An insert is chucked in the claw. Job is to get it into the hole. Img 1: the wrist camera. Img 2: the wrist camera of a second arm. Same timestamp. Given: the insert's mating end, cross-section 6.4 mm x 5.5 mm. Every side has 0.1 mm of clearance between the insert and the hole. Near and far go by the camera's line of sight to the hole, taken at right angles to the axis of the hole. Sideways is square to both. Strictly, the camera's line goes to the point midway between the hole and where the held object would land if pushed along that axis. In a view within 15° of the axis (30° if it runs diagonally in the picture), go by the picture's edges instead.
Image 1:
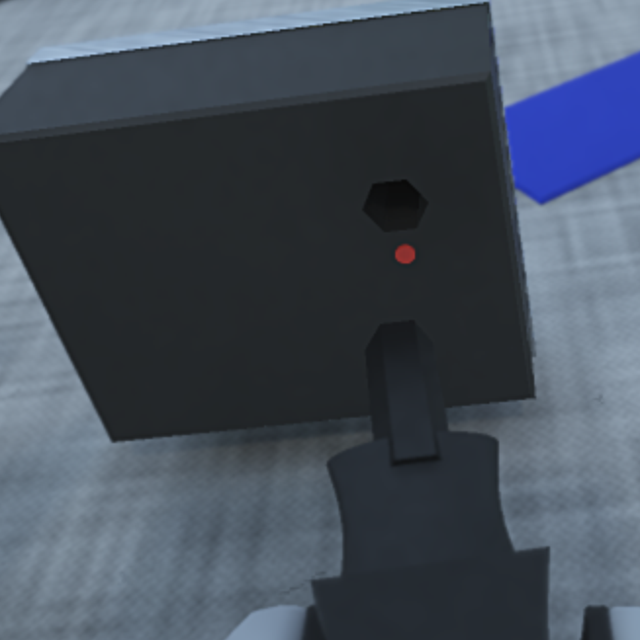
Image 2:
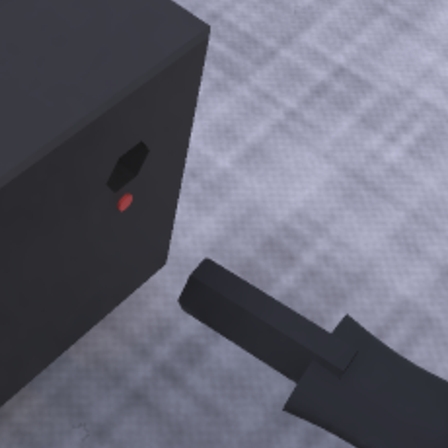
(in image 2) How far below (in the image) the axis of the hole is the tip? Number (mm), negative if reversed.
+5.0

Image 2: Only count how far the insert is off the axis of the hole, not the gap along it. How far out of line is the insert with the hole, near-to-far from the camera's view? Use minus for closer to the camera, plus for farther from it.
+6.9 mm

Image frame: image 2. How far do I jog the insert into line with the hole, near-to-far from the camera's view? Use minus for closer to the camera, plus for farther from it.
-6.9 mm

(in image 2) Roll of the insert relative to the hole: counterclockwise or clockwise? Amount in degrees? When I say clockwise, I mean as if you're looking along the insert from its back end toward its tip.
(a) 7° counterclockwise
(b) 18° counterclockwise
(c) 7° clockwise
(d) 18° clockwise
c

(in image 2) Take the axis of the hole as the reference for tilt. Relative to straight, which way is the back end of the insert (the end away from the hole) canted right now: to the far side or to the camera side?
Far side

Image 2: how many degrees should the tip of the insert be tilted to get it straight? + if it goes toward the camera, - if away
-4°

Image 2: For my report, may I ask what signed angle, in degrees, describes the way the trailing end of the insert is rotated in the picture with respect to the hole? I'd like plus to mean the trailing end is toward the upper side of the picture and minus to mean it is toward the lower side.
+7°

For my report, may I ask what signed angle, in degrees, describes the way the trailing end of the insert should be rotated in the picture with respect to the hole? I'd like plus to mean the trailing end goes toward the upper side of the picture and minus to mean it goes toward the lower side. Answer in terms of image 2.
-7°
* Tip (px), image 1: [398, 343]
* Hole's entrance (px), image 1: [395, 206]
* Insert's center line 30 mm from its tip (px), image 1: [436, 620]
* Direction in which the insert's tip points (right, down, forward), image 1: [-0.15, -0.54, 0.83]
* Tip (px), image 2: [192, 282]
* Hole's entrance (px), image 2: [128, 167]
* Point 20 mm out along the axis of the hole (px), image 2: [281, 289]
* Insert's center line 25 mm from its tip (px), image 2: [415, 422]
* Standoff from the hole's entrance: 10.7 mm
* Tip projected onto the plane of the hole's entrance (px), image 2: [117, 220]
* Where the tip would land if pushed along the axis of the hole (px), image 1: [404, 275]
